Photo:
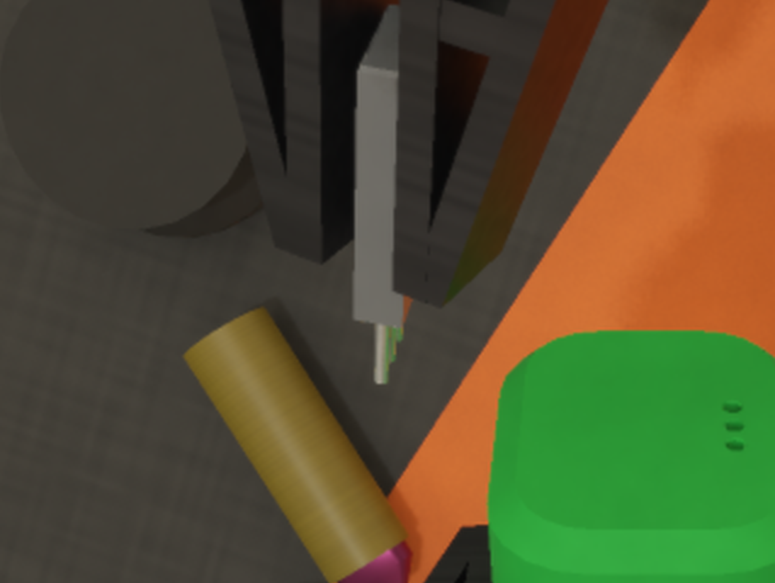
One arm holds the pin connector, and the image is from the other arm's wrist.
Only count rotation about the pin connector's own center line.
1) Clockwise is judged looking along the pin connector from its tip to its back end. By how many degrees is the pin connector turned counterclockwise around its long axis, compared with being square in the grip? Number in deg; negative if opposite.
-17.3
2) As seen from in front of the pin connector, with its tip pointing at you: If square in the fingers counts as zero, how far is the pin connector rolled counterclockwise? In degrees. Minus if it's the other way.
-17.3
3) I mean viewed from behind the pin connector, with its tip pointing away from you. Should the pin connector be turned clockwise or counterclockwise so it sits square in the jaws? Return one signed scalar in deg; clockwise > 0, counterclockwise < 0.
17.3
